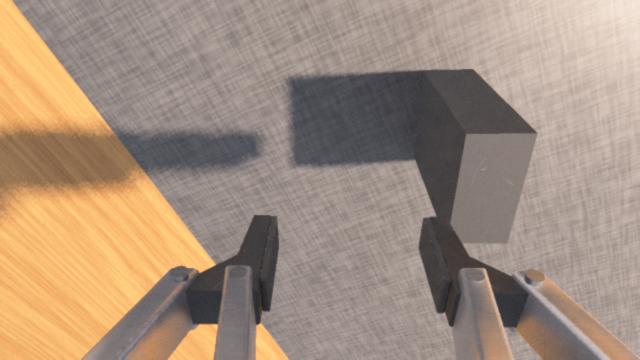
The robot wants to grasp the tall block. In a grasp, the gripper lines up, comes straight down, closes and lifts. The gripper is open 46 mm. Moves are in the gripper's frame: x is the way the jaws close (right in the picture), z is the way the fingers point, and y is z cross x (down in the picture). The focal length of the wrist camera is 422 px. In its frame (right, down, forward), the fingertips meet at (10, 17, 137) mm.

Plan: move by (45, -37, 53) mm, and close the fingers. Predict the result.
It slips out of the fingers as they lift.
